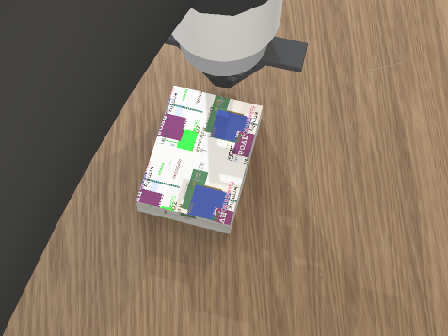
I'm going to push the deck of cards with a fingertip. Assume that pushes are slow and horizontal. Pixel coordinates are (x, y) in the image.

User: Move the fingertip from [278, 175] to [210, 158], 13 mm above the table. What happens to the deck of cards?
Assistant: It slides along with almost no turn.

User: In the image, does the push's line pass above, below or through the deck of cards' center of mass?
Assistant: Through it

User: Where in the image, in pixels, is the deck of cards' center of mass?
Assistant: [201, 158]

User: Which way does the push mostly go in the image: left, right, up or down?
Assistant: left
